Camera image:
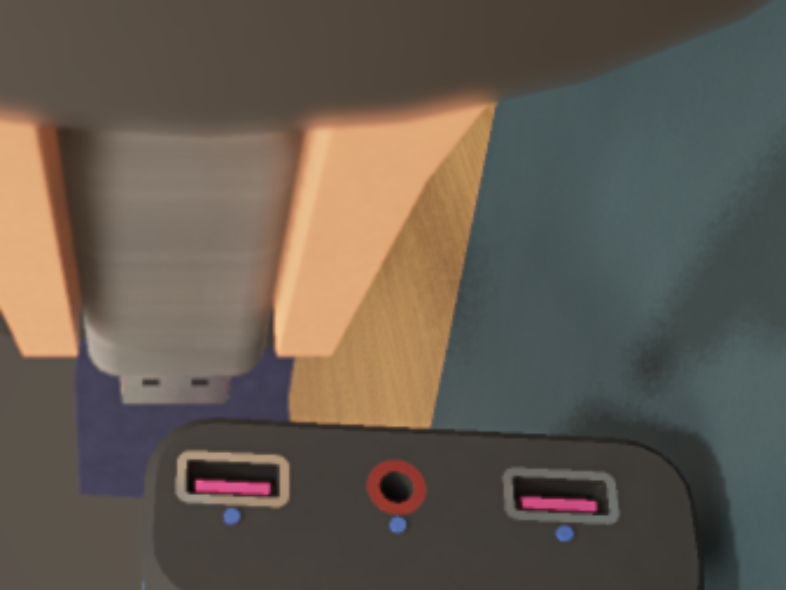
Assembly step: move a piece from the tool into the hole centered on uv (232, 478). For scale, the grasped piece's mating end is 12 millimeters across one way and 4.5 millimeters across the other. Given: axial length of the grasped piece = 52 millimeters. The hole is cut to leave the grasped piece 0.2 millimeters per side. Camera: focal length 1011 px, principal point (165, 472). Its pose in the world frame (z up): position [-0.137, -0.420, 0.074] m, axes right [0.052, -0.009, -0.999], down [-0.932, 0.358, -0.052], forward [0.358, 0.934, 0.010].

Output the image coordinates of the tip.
(175, 386)

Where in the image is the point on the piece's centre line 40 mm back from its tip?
(179, 162)

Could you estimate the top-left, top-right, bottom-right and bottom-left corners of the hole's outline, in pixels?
(186, 459), (280, 463), (279, 498), (184, 493)

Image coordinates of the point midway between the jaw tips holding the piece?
(177, 299)

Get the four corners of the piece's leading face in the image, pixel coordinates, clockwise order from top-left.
(123, 368), (226, 368), (227, 404), (122, 404)

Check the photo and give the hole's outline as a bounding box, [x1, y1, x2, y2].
[184, 459, 280, 498]

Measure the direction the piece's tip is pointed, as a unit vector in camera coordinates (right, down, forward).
[0.00, 0.36, 0.93]

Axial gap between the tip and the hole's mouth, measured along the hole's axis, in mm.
18.4 mm

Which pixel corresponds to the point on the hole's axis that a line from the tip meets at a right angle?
(244, 421)

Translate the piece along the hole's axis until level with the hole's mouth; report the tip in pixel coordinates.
(172, 447)

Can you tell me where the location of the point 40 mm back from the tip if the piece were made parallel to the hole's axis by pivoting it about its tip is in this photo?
(184, 162)

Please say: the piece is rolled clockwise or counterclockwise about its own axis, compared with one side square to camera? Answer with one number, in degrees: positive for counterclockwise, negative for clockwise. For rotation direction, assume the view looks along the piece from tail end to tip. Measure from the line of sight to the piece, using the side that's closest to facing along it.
1

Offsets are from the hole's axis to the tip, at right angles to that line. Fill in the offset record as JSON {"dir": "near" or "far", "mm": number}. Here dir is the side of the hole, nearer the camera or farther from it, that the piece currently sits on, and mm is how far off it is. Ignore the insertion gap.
{"dir": "far", "mm": 3.4}

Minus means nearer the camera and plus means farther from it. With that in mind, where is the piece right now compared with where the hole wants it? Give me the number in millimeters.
+3.4 mm

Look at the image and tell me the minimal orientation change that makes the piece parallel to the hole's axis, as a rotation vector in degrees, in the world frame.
[1, 0, 0]

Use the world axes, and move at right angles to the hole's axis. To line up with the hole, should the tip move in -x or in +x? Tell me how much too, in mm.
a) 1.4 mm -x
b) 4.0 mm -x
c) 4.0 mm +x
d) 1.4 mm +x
b

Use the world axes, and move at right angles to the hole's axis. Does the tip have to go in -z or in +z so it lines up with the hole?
-z

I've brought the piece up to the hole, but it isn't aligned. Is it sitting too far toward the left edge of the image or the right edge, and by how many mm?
The left edge, 8.4 mm

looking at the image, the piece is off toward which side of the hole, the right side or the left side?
the left side

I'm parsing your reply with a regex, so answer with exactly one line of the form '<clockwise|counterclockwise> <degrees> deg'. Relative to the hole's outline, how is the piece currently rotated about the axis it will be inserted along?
counterclockwise 3 deg

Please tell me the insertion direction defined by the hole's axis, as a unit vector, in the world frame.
[0.00, 1.00, 0.00]
